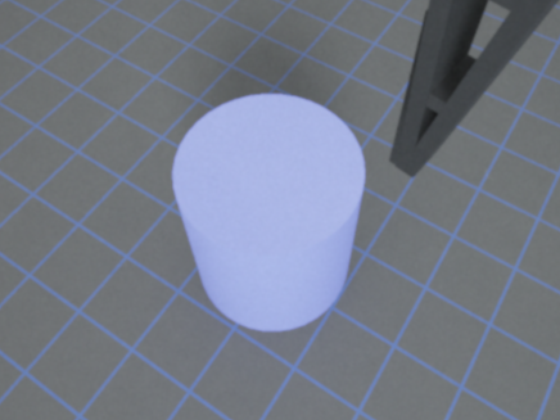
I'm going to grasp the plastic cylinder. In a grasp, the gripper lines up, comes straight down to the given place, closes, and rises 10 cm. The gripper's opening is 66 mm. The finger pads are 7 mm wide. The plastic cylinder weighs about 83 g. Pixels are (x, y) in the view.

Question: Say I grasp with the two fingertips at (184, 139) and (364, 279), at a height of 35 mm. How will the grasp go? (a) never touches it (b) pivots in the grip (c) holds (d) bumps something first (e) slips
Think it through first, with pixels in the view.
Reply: Way in: clear.
The fingers overlap it by 18 mm from their tips.
Width at the pads: 46 mm
Once gripped, the pads press on it head-on.
Weight: about 83 g
Center of mass: (271, 218), 1 mm horizontally from the middle of where it's gripped
The pads can hold that.
Answer: c
